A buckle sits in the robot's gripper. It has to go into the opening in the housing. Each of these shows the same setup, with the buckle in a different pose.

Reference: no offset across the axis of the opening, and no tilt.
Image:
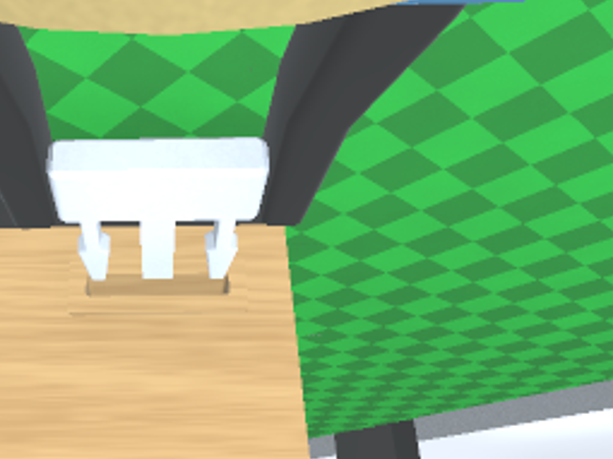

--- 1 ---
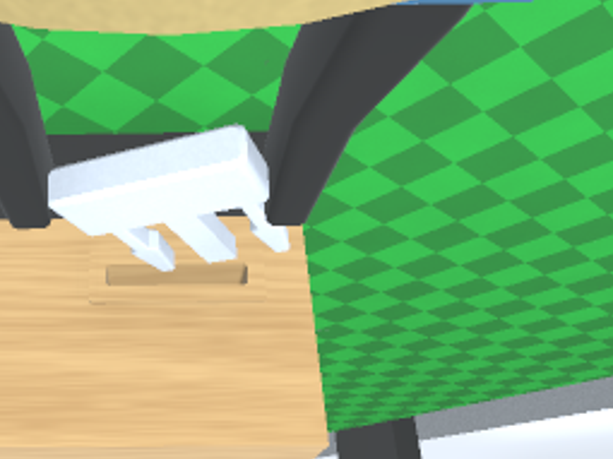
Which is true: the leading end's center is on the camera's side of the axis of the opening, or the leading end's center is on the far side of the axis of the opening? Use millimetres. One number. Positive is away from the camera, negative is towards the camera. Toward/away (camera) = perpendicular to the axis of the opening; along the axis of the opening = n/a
1.5

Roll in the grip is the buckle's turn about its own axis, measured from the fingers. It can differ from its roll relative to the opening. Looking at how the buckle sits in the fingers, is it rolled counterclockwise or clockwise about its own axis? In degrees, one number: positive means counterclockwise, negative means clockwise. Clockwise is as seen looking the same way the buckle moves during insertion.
1.2

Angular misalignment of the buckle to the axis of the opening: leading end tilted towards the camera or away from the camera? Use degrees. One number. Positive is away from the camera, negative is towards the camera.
9.6

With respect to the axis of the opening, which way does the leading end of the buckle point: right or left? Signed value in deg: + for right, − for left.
21.9

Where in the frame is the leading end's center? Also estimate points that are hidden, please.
[222, 251]

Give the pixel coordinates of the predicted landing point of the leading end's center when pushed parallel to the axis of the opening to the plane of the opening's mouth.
[218, 273]

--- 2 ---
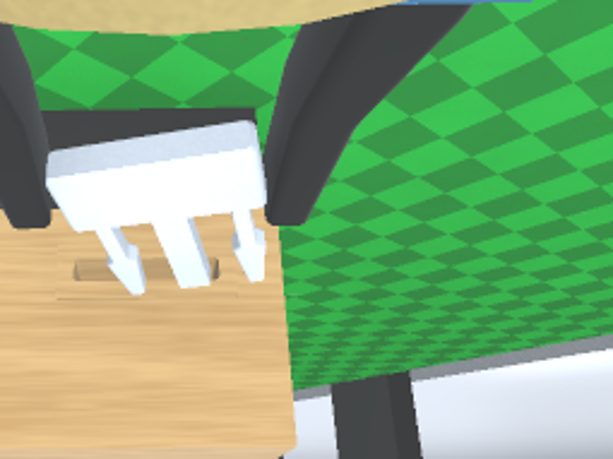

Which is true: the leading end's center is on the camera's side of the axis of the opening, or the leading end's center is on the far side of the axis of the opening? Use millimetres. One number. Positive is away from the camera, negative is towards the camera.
-3.6

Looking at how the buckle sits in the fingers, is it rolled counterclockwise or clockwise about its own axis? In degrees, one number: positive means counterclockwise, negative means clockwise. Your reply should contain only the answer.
-0.9

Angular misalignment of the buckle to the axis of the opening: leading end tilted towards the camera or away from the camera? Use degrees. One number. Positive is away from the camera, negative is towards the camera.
-8.7

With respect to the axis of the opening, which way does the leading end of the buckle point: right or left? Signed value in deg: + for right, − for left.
14.0

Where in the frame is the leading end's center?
[195, 278]

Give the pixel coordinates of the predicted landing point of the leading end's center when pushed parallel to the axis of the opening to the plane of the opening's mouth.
[194, 286]
